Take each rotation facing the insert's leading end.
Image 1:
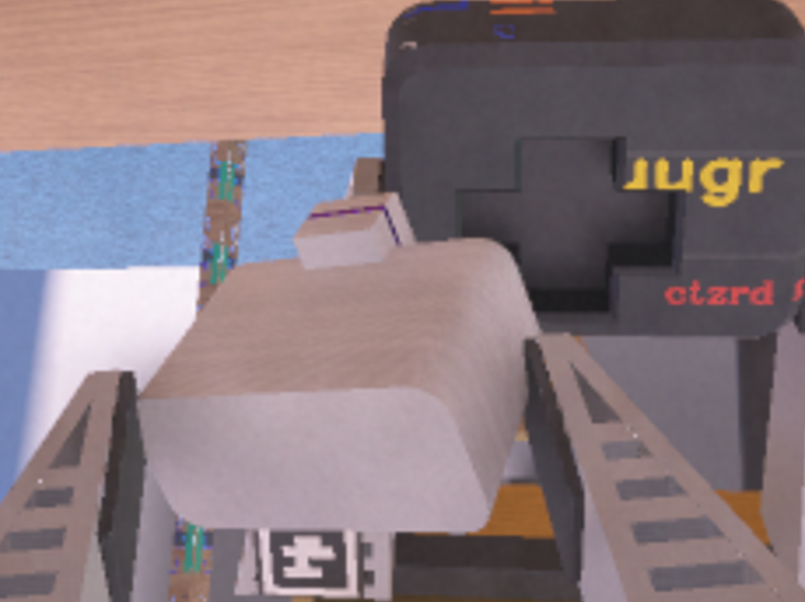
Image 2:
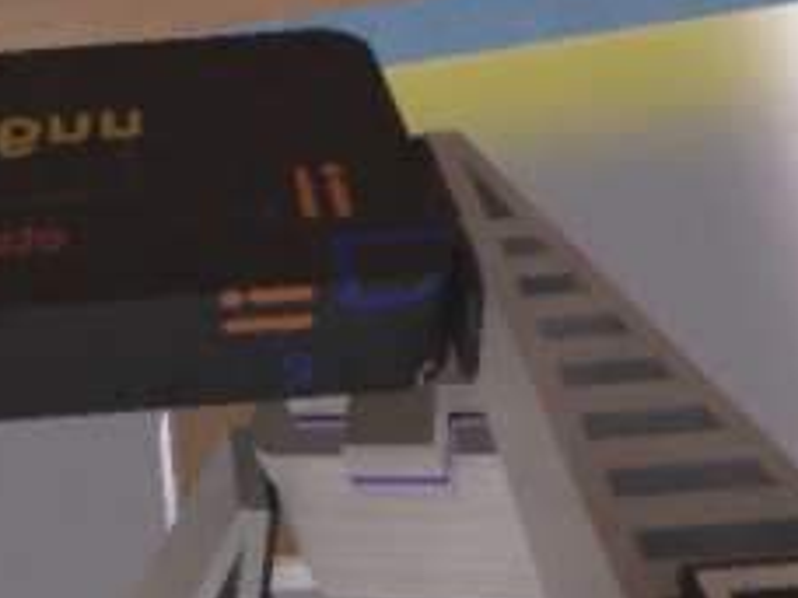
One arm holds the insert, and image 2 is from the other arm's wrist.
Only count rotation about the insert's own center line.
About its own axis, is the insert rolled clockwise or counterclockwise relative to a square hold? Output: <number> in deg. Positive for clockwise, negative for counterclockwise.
19
